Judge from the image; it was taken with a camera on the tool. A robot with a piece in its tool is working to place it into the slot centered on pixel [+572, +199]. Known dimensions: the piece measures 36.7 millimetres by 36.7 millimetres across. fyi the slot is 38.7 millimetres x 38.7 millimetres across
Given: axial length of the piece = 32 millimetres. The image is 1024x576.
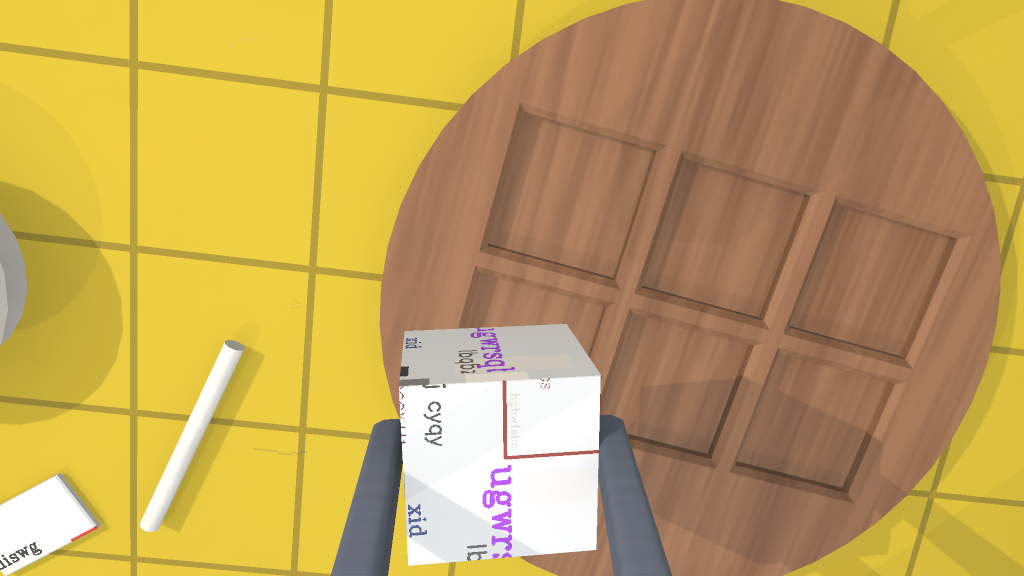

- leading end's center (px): [488, 402]
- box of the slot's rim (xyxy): [487, 111, 658, 281]
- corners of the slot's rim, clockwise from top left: [525, 111], [658, 150], [616, 281], [487, 246]
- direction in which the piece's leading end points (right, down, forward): [-0.12, -0.24, 0.96]
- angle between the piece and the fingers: 21.2°
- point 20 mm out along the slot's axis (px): [581, 207]
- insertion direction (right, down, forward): [-0.03, -0.23, 0.97]
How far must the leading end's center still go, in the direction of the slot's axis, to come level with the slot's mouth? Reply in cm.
Can't tell exactly from nearly end-on: probably 4.00 to 6.00 cm. A side view would settle it.
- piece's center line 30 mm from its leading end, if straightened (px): [487, 465]
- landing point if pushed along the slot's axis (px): [488, 344]
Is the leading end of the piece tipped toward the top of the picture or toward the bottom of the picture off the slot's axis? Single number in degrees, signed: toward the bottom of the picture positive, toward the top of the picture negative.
-1.0
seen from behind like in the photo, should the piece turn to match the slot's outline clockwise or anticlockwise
clockwise
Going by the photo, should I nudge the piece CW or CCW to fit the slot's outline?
Nudge it 16.3° CW.
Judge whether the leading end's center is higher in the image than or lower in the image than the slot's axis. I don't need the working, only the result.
lower
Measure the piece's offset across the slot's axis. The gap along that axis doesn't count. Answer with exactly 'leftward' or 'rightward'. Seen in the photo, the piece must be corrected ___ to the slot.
rightward
